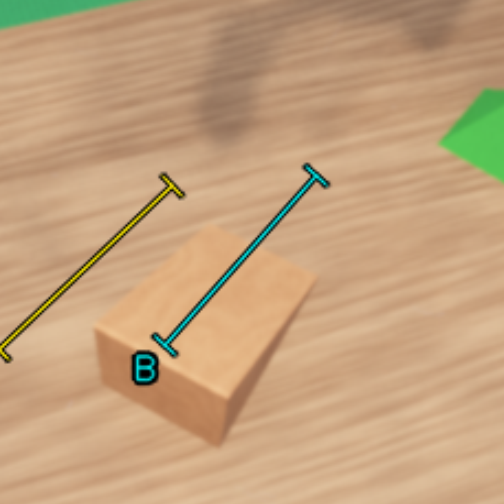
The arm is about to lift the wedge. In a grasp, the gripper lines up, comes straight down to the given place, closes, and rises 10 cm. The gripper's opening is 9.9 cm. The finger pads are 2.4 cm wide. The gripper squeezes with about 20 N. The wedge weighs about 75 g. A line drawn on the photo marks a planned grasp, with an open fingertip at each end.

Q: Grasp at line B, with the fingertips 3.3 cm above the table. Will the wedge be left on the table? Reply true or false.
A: true
